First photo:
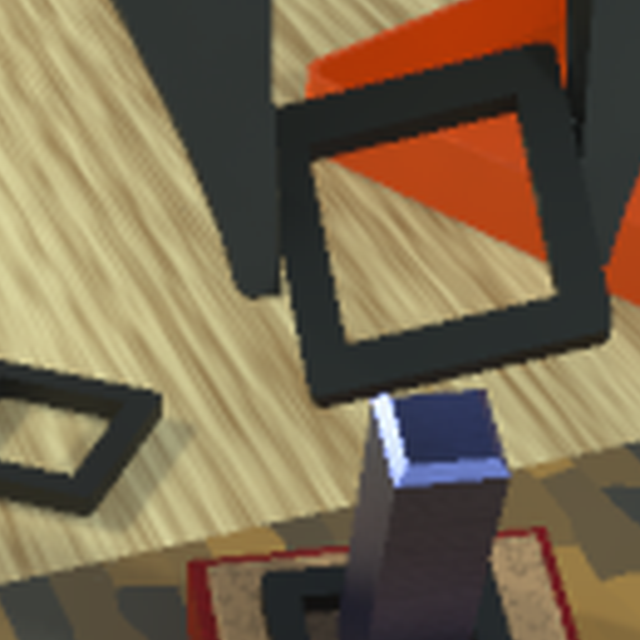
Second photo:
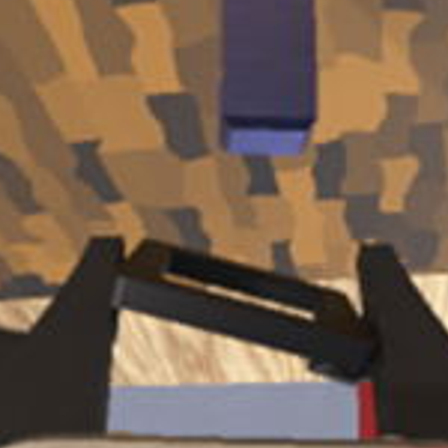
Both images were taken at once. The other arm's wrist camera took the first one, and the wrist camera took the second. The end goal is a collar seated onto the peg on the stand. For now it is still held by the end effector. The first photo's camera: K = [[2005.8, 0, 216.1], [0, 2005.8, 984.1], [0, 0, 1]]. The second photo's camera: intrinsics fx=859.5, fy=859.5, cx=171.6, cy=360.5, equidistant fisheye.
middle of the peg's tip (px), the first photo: (443, 427)
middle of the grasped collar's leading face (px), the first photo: (432, 235)
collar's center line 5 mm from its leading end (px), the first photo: (431, 218)
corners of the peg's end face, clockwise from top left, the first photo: (389, 397), (477, 389), (497, 458), (407, 466)
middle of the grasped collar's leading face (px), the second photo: (247, 283)
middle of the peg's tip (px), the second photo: (266, 143)
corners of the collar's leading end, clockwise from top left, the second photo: (143, 236), (347, 291), (380, 346), (113, 273)
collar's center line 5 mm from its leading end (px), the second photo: (239, 310)
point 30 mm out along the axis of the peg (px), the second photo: (265, 296)
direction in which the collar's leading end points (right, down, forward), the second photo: [0.25, -0.93, -0.28]
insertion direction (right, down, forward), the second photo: [0.03, -1.00, 0.09]
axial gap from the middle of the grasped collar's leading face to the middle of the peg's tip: 29 mm
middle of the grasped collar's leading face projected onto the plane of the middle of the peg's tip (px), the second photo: (248, 126)
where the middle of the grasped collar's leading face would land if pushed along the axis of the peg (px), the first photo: (406, 387)

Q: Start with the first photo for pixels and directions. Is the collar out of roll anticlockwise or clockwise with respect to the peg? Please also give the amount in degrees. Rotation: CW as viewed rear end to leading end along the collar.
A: 1° anticlockwise

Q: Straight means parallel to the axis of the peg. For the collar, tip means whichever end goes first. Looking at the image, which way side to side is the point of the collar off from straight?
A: Right

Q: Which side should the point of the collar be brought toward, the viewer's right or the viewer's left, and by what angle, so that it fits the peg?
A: The viewer's left, 6°

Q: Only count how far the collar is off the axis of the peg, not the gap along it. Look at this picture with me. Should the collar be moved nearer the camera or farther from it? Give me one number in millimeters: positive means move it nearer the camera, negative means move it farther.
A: +7 mm

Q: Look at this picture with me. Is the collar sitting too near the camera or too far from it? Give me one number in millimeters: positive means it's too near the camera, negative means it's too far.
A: -7 mm

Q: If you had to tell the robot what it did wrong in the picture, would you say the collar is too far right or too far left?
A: I'd say it's too far left.

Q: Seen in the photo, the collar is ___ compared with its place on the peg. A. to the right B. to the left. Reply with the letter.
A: B

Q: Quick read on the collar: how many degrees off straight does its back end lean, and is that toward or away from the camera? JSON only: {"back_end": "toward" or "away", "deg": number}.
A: {"back_end": "toward", "deg": 25}

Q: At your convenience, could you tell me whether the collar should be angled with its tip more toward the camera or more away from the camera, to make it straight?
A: Toward

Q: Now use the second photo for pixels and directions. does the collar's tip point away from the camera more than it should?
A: no
